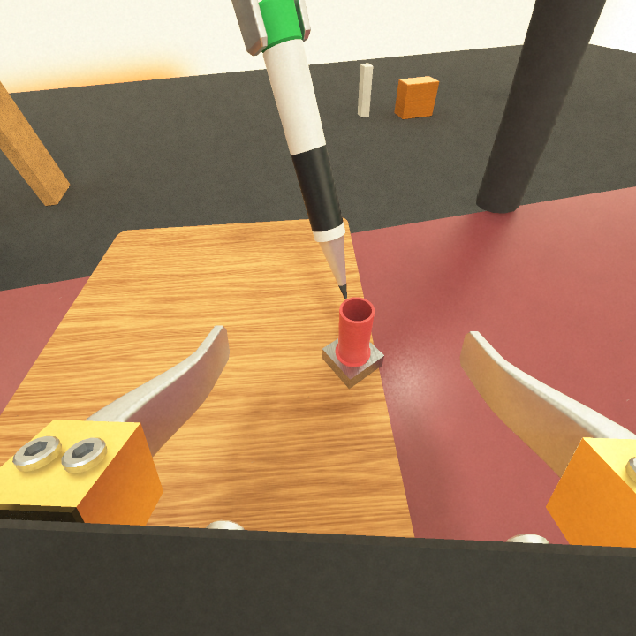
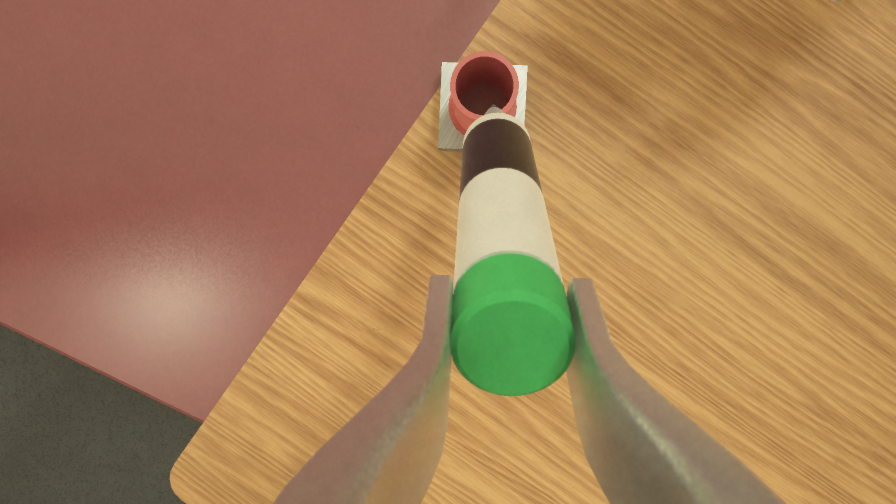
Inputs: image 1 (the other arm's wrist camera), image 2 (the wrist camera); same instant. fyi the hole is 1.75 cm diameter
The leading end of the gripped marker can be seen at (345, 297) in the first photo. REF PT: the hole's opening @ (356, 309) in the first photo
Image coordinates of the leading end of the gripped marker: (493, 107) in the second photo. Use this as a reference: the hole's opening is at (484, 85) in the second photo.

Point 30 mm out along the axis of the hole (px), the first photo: (360, 271)
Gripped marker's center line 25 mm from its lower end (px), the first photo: (335, 258)
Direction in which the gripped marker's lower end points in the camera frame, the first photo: [0.26, 0.82, 0.51]
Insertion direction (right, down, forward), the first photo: [0.03, 0.64, 0.76]
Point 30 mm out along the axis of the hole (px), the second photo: (486, 66)
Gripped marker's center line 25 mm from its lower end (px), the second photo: (495, 131)
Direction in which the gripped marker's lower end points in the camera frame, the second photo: [0.04, -0.43, 0.90]
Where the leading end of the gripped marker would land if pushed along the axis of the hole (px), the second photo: (493, 110)
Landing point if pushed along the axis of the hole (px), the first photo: (345, 305)
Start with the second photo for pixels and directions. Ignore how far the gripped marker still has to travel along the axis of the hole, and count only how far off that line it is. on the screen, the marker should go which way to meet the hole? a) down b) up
b
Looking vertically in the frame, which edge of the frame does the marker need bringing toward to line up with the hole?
The top edge
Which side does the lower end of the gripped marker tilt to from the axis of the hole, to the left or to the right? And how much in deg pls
0°
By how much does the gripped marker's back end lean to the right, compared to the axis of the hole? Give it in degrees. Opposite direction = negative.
0
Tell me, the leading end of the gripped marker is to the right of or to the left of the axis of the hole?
Right
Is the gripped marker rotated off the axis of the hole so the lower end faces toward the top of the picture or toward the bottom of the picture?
Up
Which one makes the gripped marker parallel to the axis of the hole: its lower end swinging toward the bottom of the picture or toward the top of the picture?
Down
